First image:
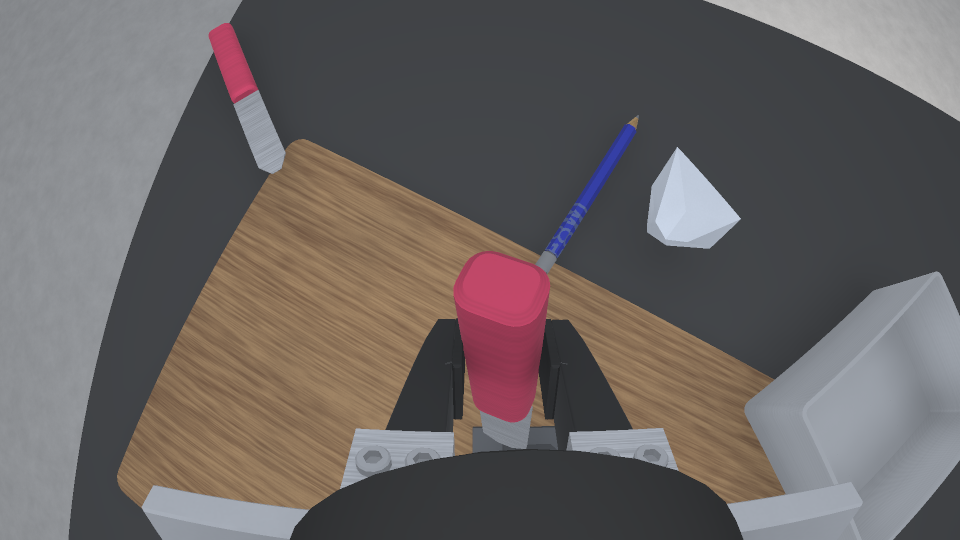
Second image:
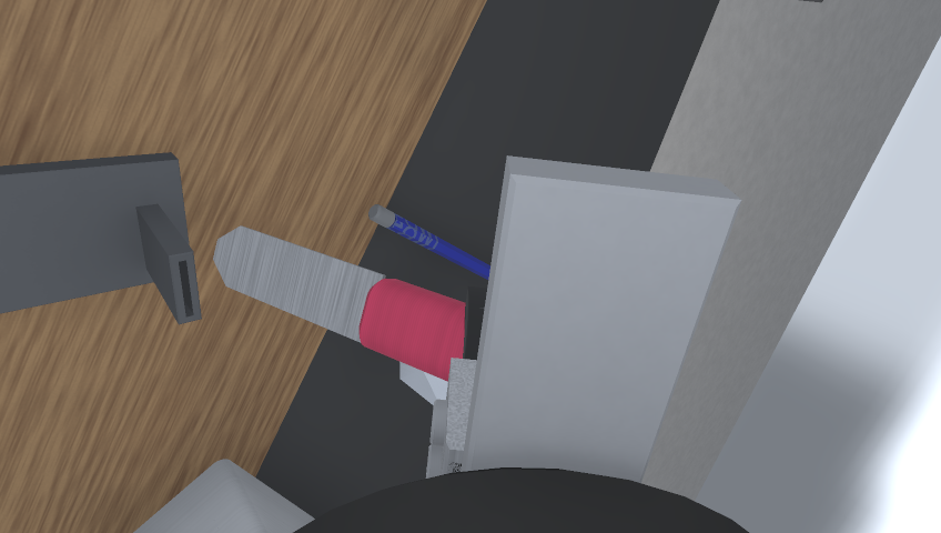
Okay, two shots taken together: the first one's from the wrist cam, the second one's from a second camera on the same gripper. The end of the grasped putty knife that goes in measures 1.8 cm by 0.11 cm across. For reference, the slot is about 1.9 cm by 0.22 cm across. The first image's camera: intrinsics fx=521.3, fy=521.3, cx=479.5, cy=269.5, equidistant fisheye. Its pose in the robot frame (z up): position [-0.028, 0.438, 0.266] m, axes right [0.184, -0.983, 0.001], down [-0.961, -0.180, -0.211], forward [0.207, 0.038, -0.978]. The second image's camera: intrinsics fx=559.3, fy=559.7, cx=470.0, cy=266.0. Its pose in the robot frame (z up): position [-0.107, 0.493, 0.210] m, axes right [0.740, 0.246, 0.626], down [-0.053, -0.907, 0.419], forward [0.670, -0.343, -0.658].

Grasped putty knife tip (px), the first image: [505, 444]
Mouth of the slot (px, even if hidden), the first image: [535, 463]
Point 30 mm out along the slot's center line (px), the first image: [544, 476]
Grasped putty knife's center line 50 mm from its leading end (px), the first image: [504, 406]
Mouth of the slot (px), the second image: [186, 289]
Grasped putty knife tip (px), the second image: [216, 249]
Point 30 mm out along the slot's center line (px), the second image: [219, 340]
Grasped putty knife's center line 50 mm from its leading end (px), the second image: [347, 299]
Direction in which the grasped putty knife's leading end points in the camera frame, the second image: [-0.86, -0.27, 0.42]
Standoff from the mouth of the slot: 3.0 mm
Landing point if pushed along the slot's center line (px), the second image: [212, 245]
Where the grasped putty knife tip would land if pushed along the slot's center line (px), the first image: [504, 443]
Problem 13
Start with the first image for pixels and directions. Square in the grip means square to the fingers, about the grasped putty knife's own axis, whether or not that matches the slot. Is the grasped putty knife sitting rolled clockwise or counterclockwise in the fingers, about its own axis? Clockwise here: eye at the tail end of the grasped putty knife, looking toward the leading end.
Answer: Clockwise
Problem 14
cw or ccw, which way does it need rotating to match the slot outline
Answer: ccw
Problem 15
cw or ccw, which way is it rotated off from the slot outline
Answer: cw
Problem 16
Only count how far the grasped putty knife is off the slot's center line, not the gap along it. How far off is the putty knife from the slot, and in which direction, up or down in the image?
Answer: 8.9 mm up
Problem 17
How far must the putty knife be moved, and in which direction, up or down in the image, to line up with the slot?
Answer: 8.9 mm down
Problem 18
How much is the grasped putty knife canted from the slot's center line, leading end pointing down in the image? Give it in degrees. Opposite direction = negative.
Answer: 21
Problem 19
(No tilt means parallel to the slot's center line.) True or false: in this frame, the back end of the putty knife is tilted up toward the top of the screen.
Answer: True
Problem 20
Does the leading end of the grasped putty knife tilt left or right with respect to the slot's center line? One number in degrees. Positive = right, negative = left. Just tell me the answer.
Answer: 3
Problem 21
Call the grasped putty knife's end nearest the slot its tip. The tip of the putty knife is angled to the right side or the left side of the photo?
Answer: It is angled to the right side.
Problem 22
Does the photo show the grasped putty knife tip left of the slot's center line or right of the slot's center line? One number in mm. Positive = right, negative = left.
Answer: -12.7
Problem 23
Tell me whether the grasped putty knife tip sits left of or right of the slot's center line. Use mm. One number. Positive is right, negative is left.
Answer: -12.7
